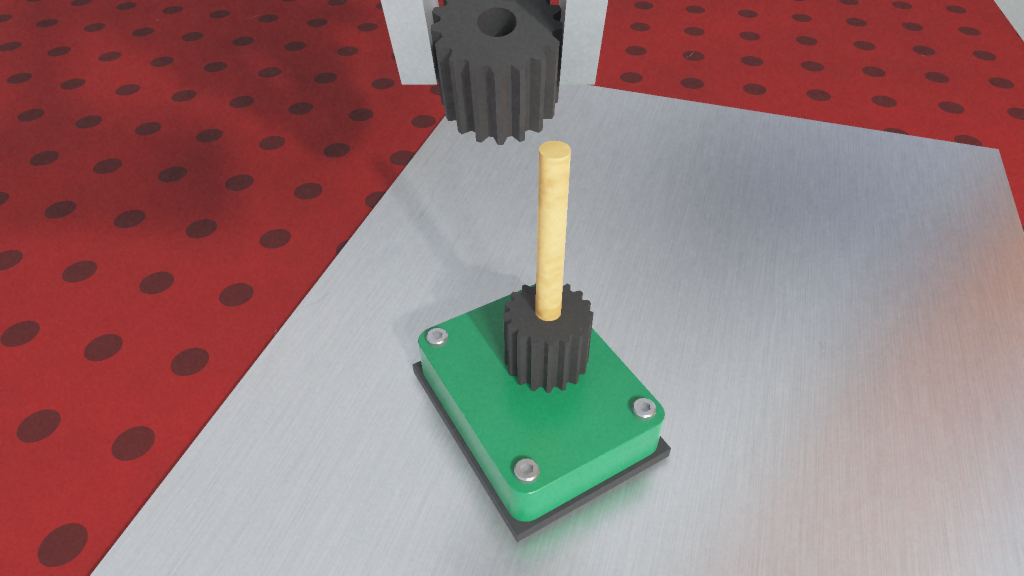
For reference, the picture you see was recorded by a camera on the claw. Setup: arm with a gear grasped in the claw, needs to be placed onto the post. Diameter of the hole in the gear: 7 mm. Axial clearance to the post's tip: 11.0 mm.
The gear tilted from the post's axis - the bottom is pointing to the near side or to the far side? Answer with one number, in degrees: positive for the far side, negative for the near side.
21
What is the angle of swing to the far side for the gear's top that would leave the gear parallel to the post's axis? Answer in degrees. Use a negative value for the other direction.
21
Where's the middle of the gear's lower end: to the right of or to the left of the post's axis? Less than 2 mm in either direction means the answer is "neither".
left
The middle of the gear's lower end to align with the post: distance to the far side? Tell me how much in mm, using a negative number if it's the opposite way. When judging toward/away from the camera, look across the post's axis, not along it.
-1.9
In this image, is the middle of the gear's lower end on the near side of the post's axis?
no
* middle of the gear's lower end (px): [499, 97]
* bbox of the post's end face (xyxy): [539, 140, 570, 158]
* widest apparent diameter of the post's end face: 32 px
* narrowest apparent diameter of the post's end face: 18 px
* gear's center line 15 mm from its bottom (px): [497, 41]
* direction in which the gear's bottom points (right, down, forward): [0.00, 0.42, 0.91]
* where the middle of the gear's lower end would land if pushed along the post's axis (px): [500, 144]
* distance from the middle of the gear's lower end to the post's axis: 11.7 mm
